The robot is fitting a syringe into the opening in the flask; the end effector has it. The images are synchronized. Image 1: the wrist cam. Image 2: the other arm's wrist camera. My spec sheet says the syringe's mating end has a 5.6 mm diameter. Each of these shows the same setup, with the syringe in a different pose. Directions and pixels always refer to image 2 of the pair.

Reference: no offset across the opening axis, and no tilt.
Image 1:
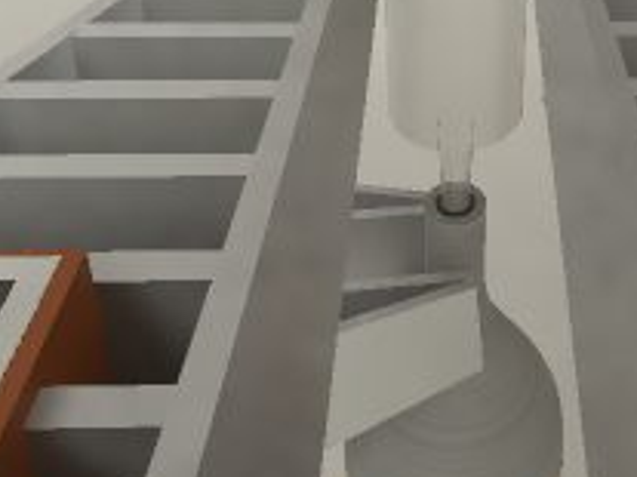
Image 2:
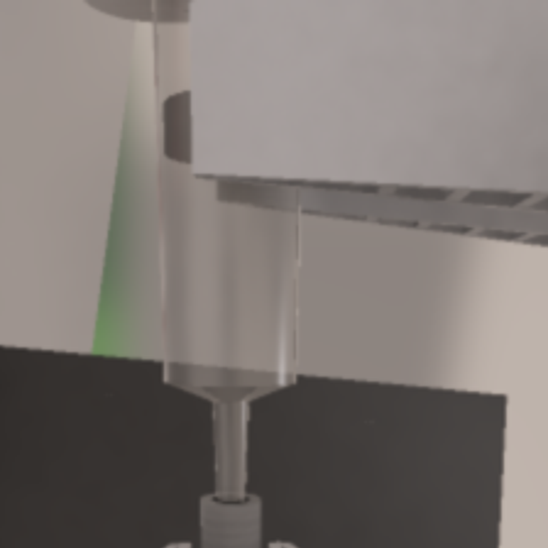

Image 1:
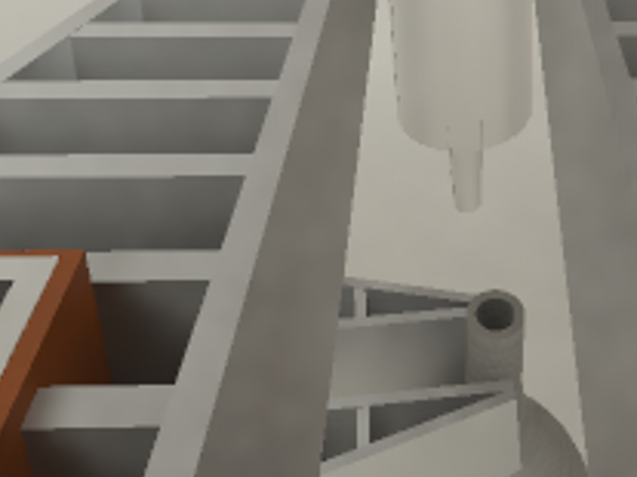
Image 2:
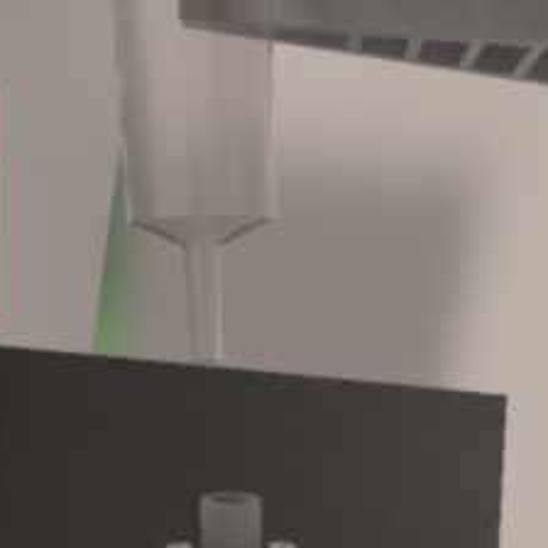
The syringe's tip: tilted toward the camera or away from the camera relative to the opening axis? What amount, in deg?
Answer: Away, 1.9 deg

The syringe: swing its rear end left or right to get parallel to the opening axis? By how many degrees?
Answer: Right, 1.9 deg

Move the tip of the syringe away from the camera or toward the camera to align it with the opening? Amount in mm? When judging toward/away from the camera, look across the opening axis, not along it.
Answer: Away, 4.4 mm

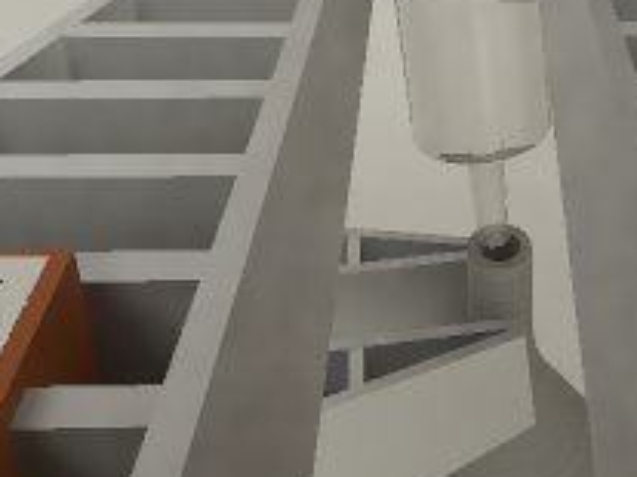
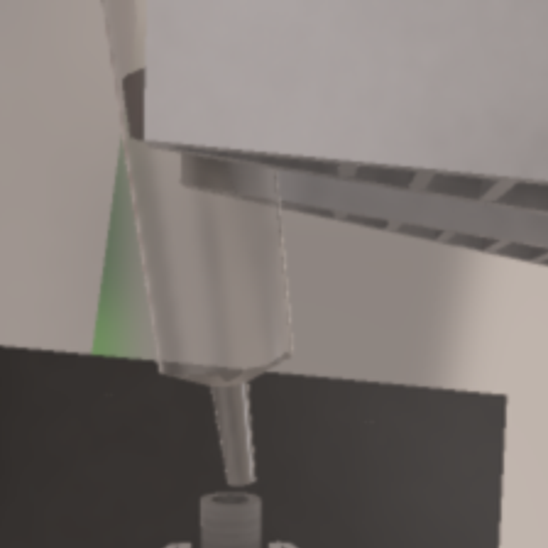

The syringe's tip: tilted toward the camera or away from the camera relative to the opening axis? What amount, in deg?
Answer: Away, 3.4 deg

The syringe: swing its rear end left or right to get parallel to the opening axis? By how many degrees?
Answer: Right, 7.0 deg

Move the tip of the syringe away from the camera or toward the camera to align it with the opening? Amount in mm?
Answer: Away, 1.0 mm

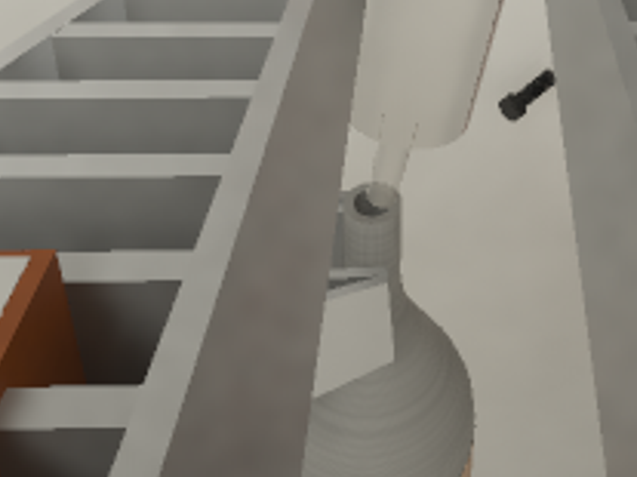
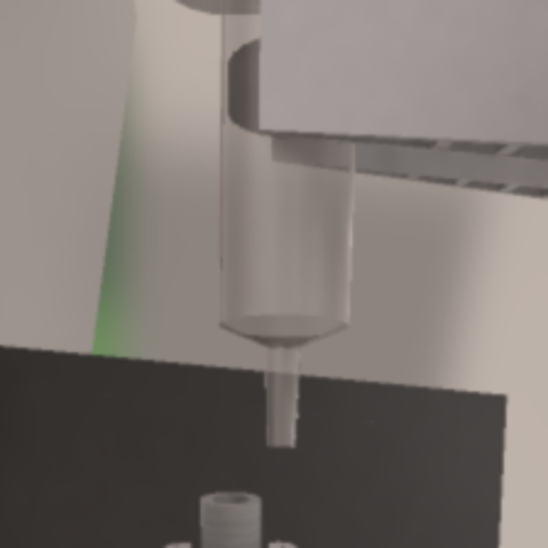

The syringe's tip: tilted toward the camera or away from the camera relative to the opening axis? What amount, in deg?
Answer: Toward, 10.3 deg

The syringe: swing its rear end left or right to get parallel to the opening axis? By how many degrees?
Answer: Left, 0.5 deg

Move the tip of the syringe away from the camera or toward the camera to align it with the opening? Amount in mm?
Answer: Toward, 1.2 mm
